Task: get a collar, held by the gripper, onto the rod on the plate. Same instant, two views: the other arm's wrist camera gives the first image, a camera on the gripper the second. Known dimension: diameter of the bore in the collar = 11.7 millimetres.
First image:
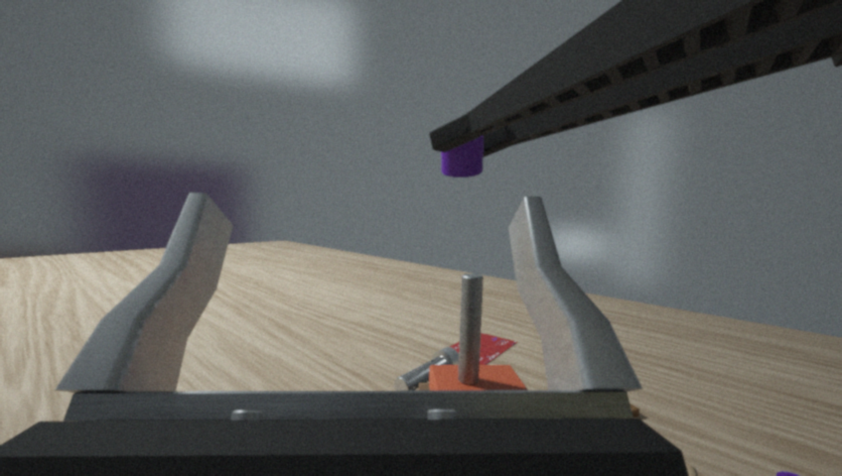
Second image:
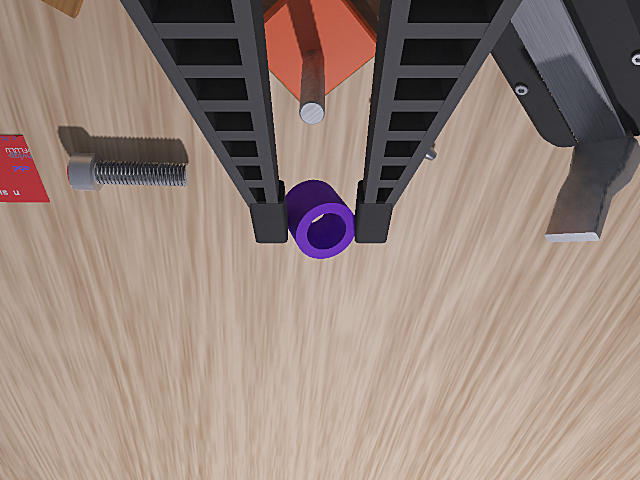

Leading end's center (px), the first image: [462, 171]
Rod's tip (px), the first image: [472, 275]
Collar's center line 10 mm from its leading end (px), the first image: [462, 148]
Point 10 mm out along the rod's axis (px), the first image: [473, 252]
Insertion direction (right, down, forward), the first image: [-0.02, 0.99, 0.11]
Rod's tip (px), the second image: [312, 113]
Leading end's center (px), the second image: [309, 206]
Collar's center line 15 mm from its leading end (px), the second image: [325, 230]
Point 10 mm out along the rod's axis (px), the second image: [311, 127]
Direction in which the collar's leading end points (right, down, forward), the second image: [-0.32, -0.50, 0.80]
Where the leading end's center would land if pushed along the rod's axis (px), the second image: [311, 131]
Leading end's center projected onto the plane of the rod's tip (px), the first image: [458, 272]

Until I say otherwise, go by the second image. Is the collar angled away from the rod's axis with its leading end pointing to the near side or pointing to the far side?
Far side

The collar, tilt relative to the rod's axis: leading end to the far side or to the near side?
Far side

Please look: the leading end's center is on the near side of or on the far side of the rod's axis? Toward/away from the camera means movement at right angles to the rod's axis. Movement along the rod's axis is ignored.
Far side

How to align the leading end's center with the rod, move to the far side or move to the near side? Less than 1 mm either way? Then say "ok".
Near side
